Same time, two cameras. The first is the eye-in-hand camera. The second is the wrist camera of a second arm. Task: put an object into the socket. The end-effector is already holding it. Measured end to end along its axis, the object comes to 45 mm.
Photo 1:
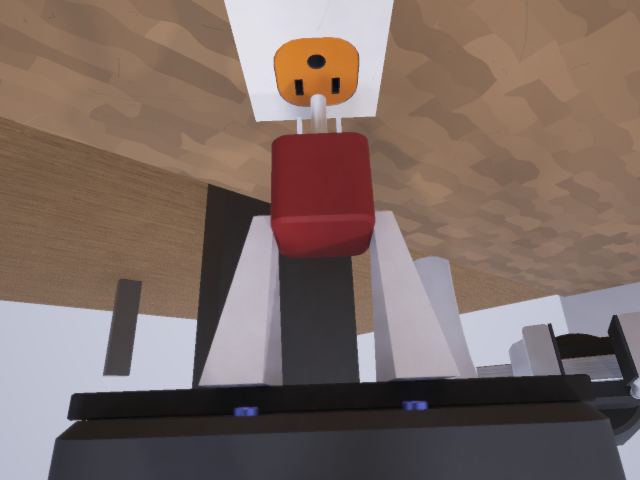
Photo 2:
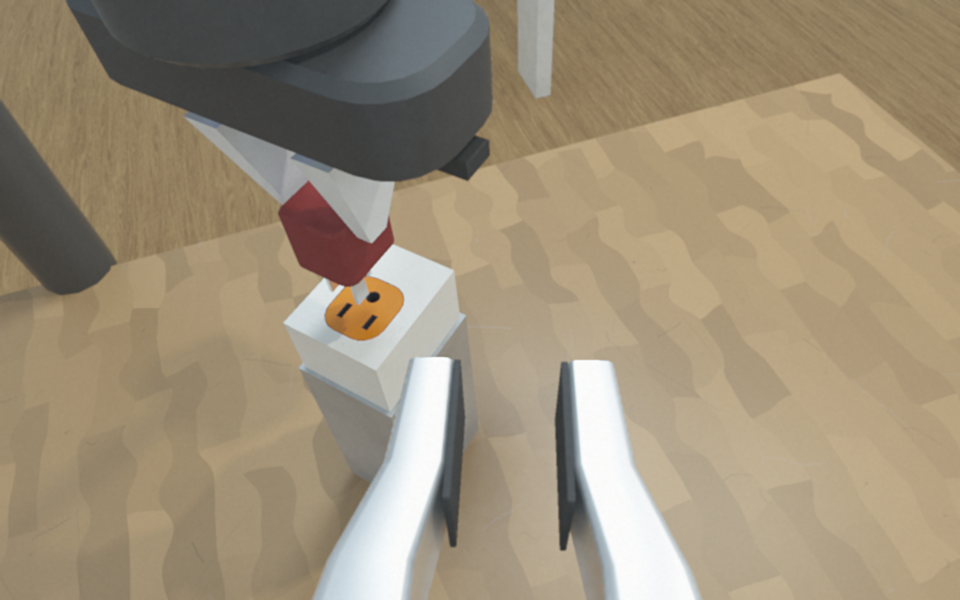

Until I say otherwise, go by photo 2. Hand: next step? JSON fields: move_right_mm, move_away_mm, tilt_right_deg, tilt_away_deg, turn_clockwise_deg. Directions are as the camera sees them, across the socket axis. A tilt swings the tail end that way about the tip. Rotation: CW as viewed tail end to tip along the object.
{"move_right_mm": -0.1, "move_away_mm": 0.0, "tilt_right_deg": 0, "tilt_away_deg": 0, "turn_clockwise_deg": 0}
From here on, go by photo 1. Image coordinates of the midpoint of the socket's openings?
x=316, y=75
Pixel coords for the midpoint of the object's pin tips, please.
x=318, y=111
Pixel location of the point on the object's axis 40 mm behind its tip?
x=323, y=224
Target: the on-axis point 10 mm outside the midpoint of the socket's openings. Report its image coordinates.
x=317, y=99
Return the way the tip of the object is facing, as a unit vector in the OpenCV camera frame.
[-0.03, -0.93, 0.37]
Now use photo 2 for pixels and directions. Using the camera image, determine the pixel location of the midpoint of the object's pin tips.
x=357, y=283
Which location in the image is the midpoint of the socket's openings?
x=364, y=307
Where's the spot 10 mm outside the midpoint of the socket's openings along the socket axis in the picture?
x=359, y=291
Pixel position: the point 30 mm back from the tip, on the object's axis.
x=340, y=230
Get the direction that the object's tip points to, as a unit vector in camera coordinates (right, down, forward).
[0.05, 0.61, 0.79]
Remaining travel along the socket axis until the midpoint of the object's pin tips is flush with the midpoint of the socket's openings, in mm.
15.0 mm
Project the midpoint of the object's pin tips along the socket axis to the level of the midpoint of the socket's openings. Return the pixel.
x=364, y=307
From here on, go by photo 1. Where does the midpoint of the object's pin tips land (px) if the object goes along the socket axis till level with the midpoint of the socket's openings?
x=317, y=75
